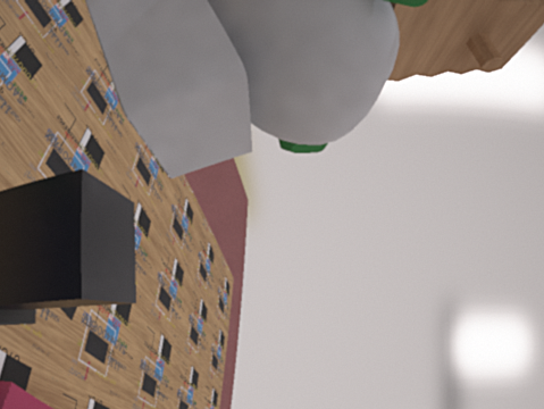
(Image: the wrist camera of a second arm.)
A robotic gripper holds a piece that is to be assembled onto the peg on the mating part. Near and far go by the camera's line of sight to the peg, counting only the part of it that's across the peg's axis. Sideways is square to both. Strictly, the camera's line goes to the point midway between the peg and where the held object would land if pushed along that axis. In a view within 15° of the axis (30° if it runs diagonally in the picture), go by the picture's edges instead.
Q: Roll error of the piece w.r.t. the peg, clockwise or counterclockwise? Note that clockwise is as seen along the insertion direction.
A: Counterclockwise

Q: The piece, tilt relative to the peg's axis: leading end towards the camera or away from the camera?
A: Towards

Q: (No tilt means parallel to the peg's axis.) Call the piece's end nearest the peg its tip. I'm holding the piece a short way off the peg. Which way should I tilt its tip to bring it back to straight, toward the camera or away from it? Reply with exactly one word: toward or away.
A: away

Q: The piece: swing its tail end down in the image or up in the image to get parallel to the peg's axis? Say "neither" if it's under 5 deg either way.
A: Down

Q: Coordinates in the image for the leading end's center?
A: (130,89)

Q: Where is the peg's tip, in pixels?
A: (111,242)

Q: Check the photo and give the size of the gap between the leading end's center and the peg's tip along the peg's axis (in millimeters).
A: 8.9 mm

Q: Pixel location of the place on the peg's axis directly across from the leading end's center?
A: (155,237)

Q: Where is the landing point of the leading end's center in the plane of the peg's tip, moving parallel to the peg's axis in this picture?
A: (85,101)

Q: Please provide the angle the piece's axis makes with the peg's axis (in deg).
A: 16 deg
